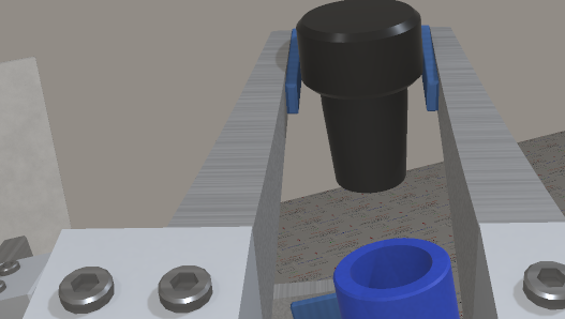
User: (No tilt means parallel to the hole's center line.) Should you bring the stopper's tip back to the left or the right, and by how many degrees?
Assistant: The right, 5°
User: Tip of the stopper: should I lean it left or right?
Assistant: Right.
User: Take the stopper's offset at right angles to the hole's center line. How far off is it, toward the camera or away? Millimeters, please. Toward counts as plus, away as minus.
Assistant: +1.8 mm
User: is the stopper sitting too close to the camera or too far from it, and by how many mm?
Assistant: too close to the camera, 1.8 mm
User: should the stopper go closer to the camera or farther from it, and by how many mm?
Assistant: farther from the camera, 1.8 mm
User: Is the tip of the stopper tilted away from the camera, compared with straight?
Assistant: Yes
